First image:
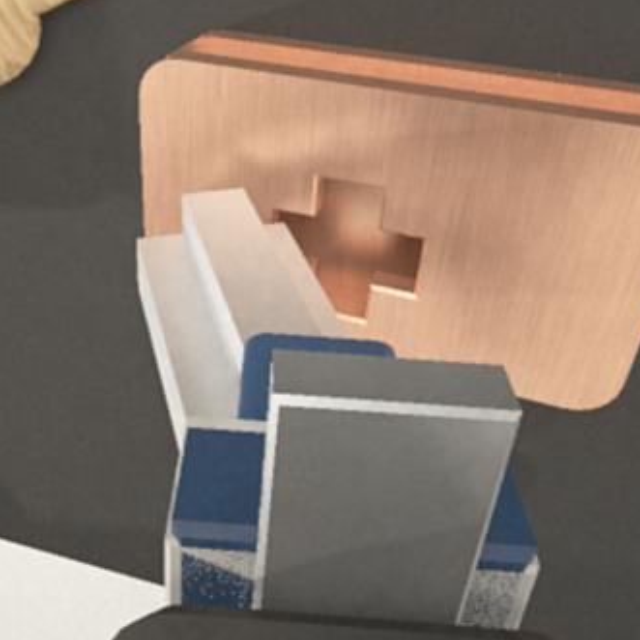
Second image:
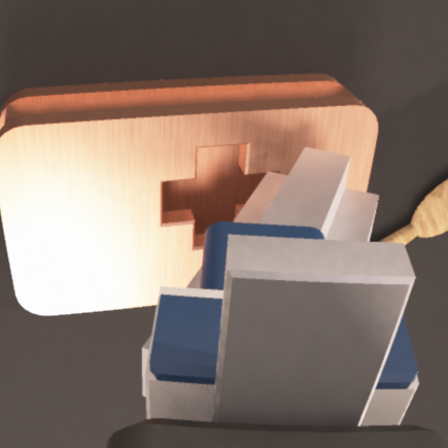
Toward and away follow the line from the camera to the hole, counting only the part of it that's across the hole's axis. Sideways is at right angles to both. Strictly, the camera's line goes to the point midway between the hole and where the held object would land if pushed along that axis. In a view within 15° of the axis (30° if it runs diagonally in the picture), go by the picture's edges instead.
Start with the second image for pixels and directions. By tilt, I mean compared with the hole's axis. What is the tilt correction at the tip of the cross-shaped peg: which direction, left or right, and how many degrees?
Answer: Left, 27°
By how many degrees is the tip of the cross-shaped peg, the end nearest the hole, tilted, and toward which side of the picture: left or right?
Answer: 27° to the right
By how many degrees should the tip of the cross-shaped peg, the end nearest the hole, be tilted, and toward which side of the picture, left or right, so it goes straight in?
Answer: 27° to the left
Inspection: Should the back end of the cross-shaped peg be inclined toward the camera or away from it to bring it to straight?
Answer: The back end should be inclined 23° away from the camera.
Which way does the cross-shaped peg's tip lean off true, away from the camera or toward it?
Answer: Away
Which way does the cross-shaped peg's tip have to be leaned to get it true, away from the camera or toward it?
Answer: Toward
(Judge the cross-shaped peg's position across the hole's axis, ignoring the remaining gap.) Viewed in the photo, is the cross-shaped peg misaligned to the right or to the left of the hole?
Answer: Right
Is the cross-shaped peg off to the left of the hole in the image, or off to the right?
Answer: It's off to the right.
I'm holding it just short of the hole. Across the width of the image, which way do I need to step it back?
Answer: To the left.
